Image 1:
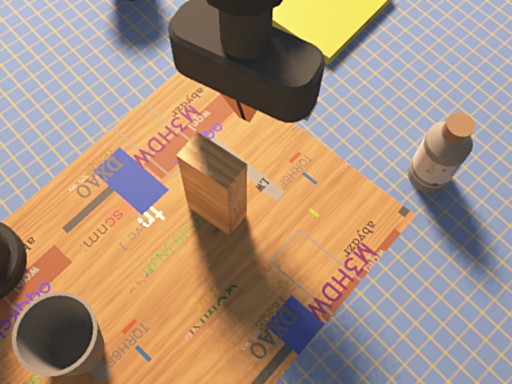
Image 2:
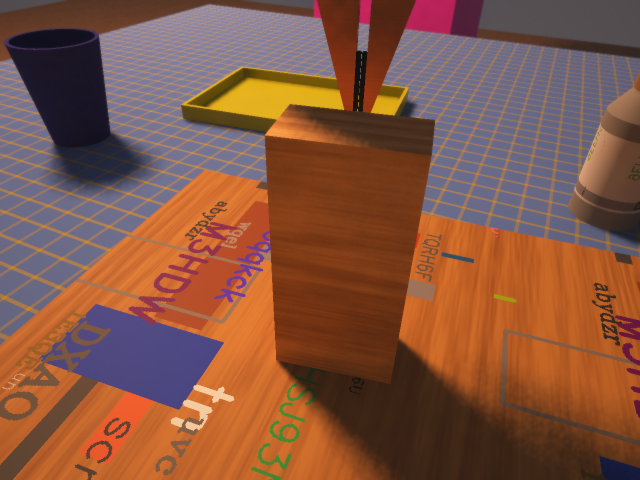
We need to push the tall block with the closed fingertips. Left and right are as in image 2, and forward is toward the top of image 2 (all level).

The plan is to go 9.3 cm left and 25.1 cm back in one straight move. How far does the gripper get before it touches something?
About 4.0 cm
